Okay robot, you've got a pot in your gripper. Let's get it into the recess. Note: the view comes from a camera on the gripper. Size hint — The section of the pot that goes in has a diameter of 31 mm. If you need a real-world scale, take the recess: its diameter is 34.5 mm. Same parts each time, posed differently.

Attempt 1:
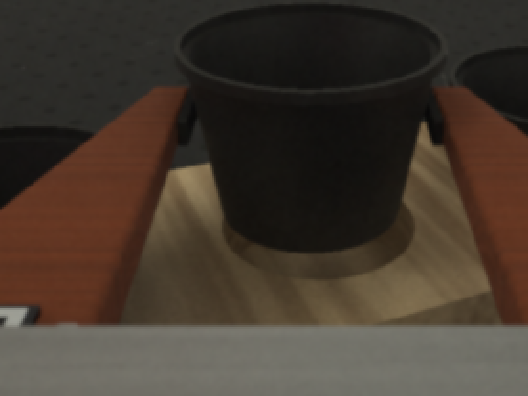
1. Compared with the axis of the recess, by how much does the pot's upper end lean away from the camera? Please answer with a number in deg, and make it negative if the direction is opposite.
0.0

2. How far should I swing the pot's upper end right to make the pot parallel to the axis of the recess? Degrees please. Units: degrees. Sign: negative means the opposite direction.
0.0

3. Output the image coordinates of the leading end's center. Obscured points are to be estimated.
[310, 202]

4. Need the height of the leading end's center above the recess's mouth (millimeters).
4.9

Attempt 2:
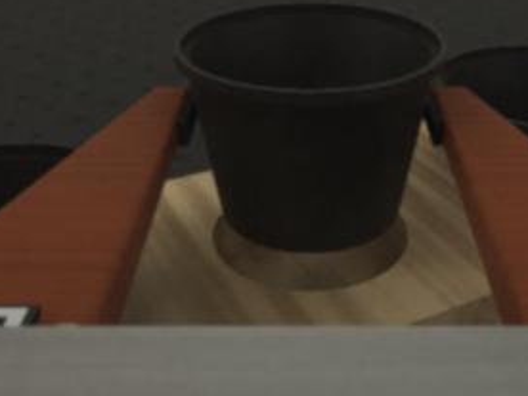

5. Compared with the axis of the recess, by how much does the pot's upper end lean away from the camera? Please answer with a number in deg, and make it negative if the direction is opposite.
0.0

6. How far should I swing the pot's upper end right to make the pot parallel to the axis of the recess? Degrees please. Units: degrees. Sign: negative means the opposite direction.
0.0

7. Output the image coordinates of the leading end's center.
[310, 202]

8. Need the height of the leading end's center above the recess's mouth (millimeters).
5.5

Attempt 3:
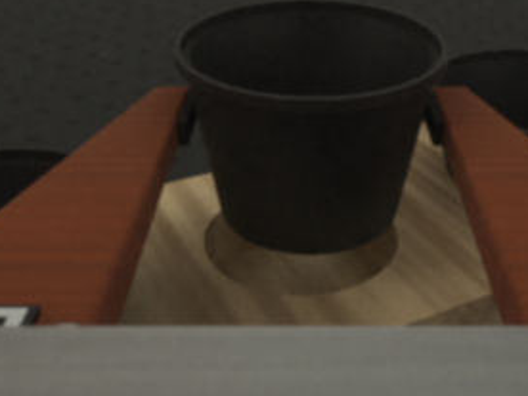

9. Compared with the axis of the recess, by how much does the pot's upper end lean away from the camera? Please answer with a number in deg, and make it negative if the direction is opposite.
-2.0

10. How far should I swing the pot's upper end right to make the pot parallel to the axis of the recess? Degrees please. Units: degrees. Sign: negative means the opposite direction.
-0.7

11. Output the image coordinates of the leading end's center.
[308, 201]

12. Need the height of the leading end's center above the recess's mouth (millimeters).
6.7

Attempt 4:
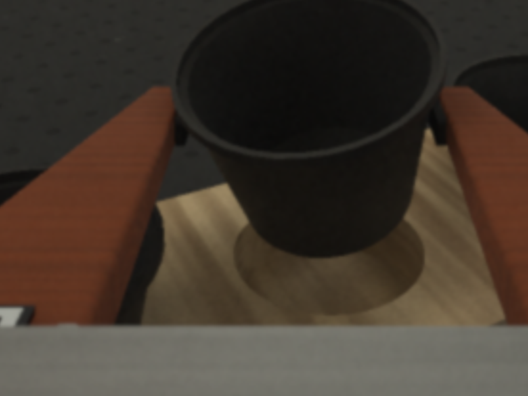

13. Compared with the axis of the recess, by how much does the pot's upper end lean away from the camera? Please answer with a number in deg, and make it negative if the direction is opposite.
-15.0

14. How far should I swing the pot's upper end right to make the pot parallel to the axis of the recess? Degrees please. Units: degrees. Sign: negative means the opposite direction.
6.8

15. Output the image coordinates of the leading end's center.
[327, 187]

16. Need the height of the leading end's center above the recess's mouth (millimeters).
10.1

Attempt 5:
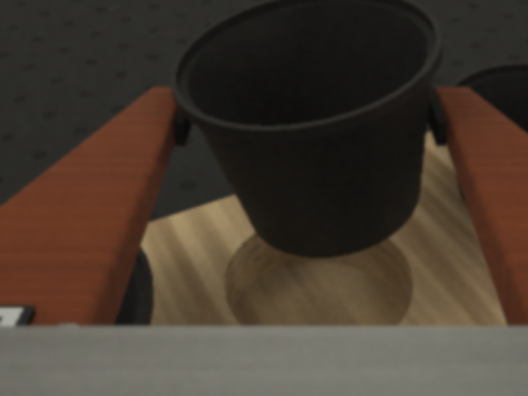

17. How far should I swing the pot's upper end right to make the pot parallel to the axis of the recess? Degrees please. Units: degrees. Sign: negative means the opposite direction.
9.8

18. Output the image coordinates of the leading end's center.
[333, 194]

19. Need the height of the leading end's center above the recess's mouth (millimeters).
16.5

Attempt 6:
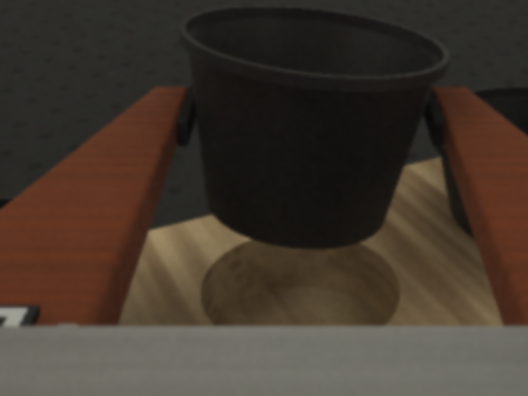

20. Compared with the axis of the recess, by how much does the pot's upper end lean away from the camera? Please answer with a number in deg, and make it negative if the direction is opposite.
4.6

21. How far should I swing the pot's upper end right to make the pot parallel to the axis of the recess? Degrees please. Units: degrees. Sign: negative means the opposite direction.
-6.3

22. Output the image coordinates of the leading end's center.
[295, 204]

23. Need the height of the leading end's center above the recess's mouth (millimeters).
14.0

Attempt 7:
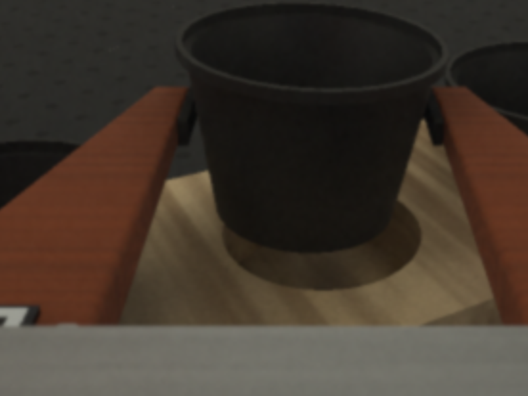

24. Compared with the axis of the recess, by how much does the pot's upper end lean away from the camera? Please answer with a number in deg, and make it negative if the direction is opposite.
0.4

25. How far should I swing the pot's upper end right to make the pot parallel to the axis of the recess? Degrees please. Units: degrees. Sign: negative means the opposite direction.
-2.8

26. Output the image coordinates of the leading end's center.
[304, 202]

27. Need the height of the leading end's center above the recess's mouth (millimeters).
3.9

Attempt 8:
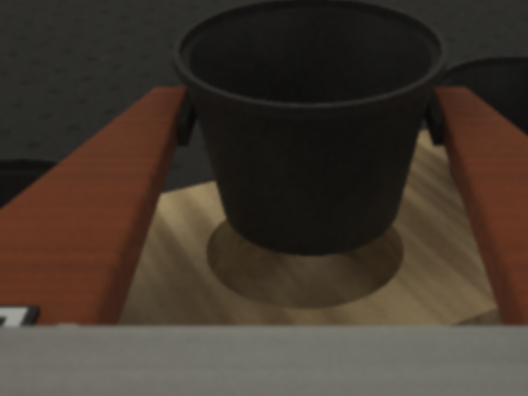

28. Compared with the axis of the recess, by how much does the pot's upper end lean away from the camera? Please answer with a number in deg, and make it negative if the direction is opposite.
-4.0

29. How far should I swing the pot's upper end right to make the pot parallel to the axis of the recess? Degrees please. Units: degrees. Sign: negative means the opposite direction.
0.3

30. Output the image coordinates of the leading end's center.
[311, 199]

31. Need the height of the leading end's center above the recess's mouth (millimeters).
7.2
